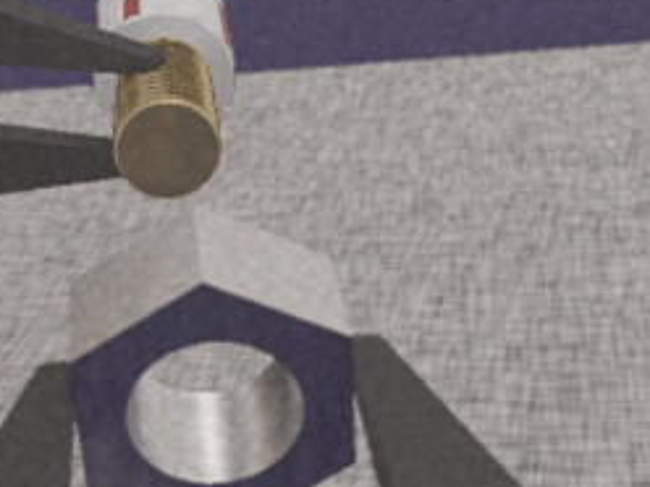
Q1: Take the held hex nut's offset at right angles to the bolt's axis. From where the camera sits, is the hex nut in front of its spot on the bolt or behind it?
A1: in front

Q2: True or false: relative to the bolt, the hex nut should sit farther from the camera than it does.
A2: True

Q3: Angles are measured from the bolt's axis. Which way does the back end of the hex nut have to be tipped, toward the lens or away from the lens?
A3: Toward the lens

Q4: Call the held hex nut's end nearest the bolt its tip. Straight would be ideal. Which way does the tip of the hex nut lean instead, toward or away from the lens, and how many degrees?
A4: Toward the lens, 7.6°

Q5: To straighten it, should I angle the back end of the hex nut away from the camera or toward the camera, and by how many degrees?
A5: Toward the camera, 7.6 degrees

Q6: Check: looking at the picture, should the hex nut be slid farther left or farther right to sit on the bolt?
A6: Farther left
